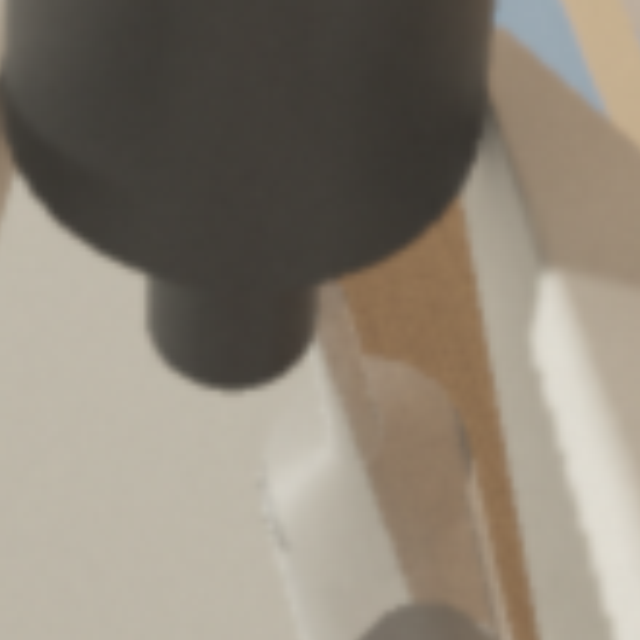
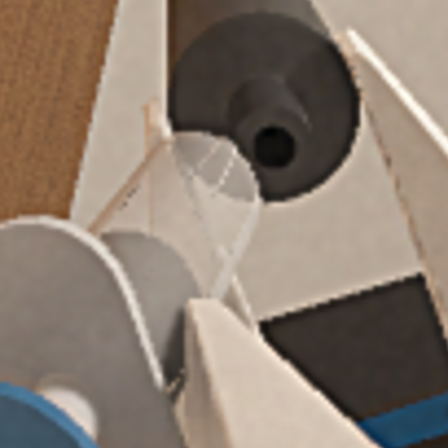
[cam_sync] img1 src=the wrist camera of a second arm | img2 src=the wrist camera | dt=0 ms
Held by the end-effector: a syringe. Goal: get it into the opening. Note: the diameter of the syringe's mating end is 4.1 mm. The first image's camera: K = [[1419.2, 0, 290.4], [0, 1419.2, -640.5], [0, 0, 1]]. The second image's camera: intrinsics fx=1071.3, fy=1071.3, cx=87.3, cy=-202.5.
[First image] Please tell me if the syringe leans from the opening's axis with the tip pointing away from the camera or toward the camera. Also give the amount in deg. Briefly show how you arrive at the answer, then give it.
Tip at [323, 302]
30 mm back along its center line: [390, 569]
If it were straight, that would be at [300, 609]
The difference has a component of 39.7 px away from the camera
At about 13.59 px/mm, that's 39.7 / 13.59 = 2.9 mm
Its back end leans asin(2.9 / 30) = 6° that way, so its tip points toward the camera
Answer: toward, 6°

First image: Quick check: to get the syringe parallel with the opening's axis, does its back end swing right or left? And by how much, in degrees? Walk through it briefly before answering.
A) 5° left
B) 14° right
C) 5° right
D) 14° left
Tip at [323, 302]
30 mm back along its center line: [390, 569]
If it were straight, that would be at [300, 609]
The difference has a component of 89.7 px right
At about 12.62 px/mm, that's 89.7 / 12.62 = 7.1 mm
Its back end leans asin(7.1 / 30) = 14° that way, so its tip points left
Answer: D

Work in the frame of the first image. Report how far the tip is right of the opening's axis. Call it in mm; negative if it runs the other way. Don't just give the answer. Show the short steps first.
Tip at [323, 302], opening at [231, 309]
Gap along the axis ≈ 2.1 mm
Pushed straight in, it lands at [325, 278]
Its miss has a component of 90.9 px right
Scale that way ≈ 13.87 px/mm
Offset = 90.9 / 13.87 = 6.6 mm
Answer: 6.6

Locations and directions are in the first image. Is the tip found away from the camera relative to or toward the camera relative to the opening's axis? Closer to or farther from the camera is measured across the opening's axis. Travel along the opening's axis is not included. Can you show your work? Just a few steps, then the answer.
The first image: tip at [323, 302], opening at [231, 309]
The second image: tip at [225, 149], opening at [274, 147]
Let g be the gap along the axis, d the offset away from the first image's camera, and s the offset to the right in the first image
s ≈ 6.6 mm
In the first image it looks -0.7 mm out along the axis: 0.67 g - 0.74 d + 0.03 s = -0.7
In the second image it looks -1.4 mm out along the axis: 0.34 g - 0.93 d + 0.13 s = -1.4
Solving: g = 2.2 mm, d = 3.3 mm
Answer: away

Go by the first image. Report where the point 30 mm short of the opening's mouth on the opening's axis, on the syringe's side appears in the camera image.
[214, 626]

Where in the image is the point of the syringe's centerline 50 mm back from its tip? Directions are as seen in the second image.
[126, 311]

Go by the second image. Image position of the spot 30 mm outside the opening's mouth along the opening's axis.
[298, 233]

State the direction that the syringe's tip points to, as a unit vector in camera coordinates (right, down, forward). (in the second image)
[0.33, -0.03, 0.94]

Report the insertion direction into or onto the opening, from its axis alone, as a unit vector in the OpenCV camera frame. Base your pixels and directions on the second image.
[0.08, -0.02, 1.00]

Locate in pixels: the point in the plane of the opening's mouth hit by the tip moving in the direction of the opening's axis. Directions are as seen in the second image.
[225, 144]

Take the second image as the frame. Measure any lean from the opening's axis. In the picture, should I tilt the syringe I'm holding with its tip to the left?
Yes

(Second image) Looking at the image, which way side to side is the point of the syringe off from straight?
Right
